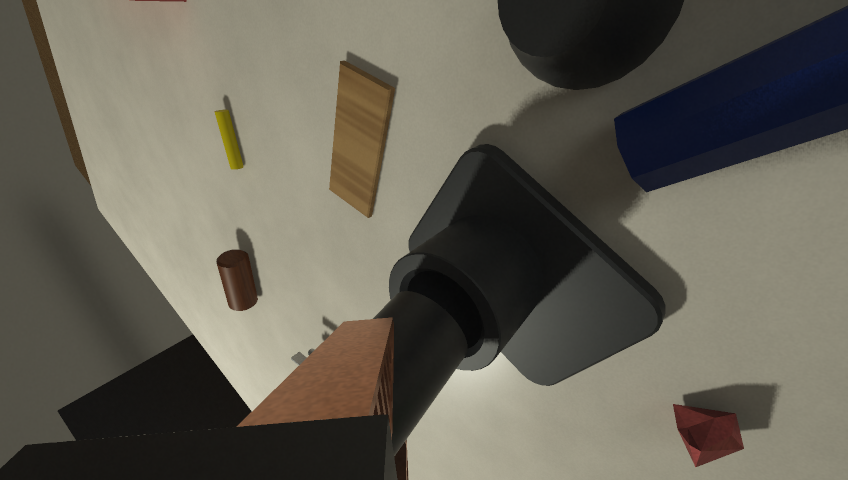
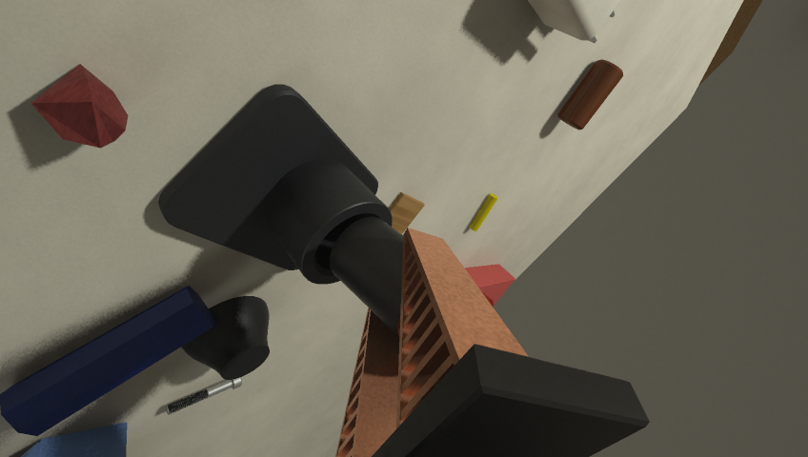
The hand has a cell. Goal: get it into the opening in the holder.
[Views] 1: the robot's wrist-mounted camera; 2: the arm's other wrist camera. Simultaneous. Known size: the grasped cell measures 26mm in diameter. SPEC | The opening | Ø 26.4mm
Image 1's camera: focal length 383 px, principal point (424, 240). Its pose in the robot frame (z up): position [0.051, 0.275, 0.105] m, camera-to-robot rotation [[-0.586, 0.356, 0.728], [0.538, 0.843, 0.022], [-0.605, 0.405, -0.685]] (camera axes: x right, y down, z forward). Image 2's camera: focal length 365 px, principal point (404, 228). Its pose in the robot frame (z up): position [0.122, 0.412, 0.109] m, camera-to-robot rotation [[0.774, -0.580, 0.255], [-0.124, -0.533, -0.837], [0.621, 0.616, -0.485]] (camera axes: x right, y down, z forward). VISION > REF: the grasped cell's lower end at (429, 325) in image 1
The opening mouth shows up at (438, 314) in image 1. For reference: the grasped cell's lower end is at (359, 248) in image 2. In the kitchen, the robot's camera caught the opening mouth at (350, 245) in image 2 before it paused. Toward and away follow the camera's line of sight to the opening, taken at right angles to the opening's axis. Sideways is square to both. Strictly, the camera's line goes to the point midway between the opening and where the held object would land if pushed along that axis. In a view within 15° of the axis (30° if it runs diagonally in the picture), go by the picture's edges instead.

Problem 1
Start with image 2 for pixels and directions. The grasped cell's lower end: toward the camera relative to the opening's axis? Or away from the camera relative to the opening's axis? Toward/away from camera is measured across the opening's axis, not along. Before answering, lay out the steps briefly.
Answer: Image 2: tip at (359, 248), opening at (350, 245)
Image 1: tip at (429, 325), opening at (438, 314)
Let g be the gap along the axis, d the offset away from image 2's camera, and s the offset to the right in image 2
s ≈ 1.9 mm
In image 2 it looks 2.8 mm out along the axis: 0.84 g + 0.54 d = 2.8
In image 1 it looks 0.5 mm across the axis (down is positive): -0.99 d - 0.12 s = 0.5
Solving: g = 3.8 mm, d = -0.7 mm
So: toward

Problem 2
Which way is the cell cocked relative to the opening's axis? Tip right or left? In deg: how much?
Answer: left, 7°

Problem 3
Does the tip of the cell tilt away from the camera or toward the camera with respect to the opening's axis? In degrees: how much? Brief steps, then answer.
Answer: Tip at (359, 248)
20 mm back along its center line: (396, 278)
If it were straight, that would be at (393, 286)
The difference has a component of 3.0 px toward the camera
At about 1.22 px/mm, that's 3.0 / 1.22 = 2.5 mm
Its tail end leans asin(2.5 / 20) = 7° that way, so its tip points away from the camera
So: away, 7°
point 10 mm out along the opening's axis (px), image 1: (417, 334)
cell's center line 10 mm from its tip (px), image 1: (407, 351)
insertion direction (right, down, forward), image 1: [0.61, -0.40, 0.69]
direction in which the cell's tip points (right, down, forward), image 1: [0.58, -0.55, 0.60]
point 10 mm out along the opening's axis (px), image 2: (366, 263)
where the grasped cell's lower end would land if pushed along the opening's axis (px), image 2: (353, 241)
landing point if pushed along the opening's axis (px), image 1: (436, 318)

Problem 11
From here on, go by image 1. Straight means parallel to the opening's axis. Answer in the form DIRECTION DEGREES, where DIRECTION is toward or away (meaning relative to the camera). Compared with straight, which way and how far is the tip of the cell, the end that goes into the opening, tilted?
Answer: toward 8

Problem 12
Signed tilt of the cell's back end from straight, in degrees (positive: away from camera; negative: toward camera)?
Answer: +8°

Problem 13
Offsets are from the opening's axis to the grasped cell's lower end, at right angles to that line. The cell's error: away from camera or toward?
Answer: Away from the camera.

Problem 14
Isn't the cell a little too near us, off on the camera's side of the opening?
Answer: No
